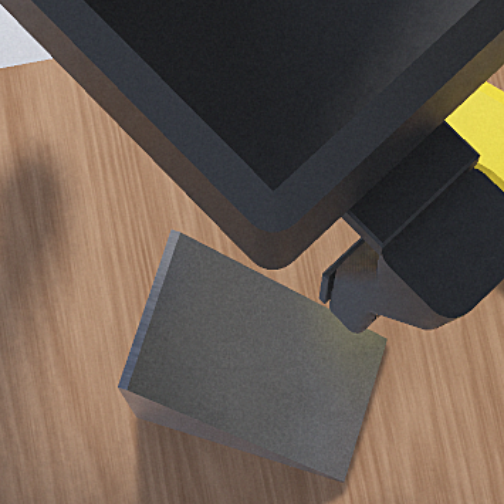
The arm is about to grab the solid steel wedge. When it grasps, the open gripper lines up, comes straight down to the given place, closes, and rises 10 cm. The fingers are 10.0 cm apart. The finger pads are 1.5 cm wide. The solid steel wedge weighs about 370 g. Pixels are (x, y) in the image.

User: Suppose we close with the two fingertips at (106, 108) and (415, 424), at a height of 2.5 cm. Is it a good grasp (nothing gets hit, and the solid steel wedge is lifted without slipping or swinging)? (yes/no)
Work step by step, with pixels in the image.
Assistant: Way in: clear.
The fingers overlap it by 1.5 cm from their tips.
They meet a corner or a slope.
That's too steep for friction to hold.
Answer: no
